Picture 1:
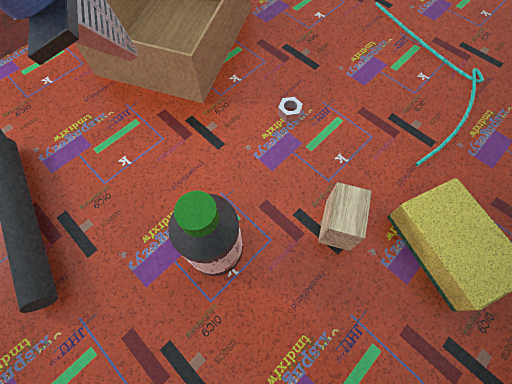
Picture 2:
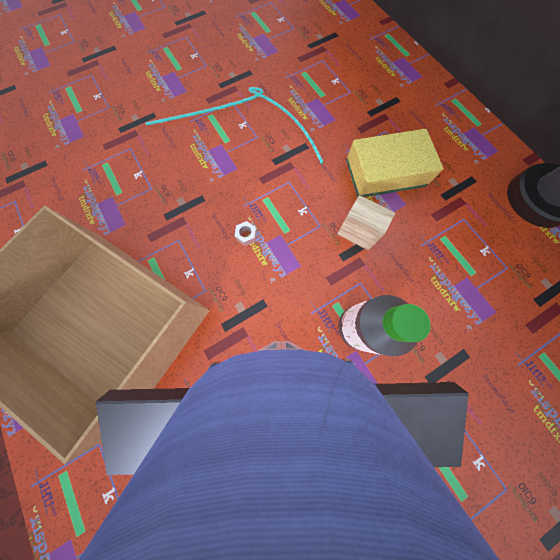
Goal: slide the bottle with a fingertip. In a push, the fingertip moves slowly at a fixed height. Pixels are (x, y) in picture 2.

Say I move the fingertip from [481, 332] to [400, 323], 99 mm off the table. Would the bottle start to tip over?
Yes
